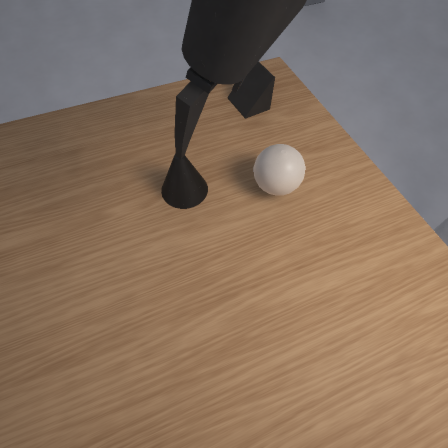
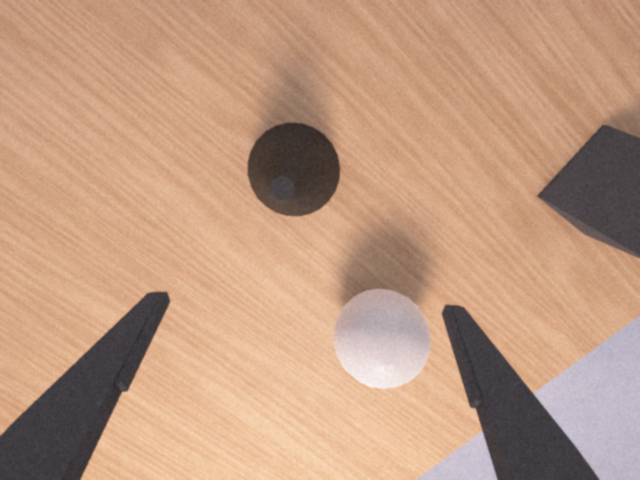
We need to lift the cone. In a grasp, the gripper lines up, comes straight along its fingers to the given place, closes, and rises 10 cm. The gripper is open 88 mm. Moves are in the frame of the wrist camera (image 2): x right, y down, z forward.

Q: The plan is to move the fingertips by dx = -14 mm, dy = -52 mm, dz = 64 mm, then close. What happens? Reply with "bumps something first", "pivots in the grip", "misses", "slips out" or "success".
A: success

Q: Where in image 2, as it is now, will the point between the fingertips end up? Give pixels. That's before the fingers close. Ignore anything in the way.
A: [283, 177]

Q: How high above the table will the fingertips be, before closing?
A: 21 mm
